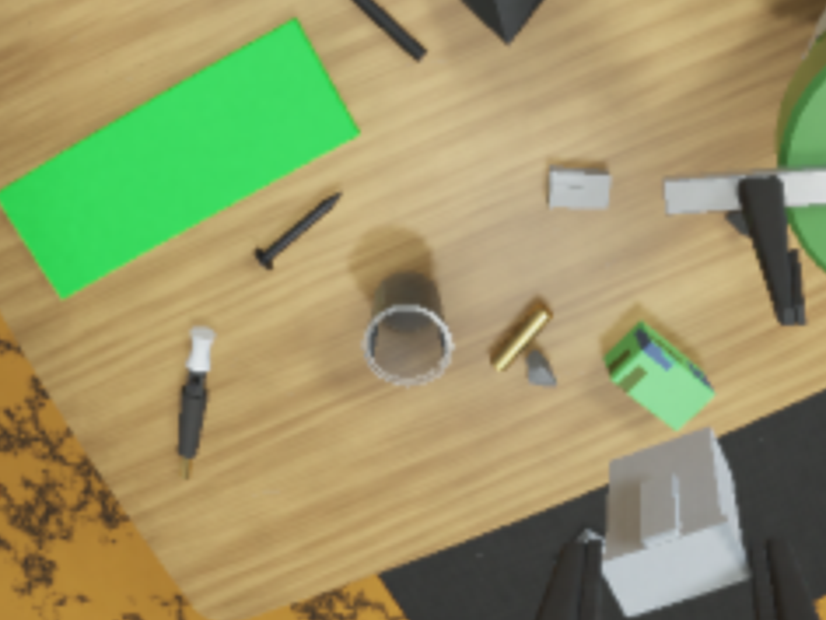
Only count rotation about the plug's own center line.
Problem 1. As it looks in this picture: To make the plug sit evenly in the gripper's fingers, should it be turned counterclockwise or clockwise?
Clockwise

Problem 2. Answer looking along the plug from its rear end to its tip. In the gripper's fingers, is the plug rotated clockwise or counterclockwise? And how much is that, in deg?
Counterclockwise, 21°

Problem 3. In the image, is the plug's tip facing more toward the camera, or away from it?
Away

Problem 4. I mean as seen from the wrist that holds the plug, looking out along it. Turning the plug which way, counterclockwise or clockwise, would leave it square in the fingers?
Clockwise

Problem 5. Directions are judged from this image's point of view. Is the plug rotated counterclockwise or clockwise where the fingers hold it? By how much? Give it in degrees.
Counterclockwise, 21°
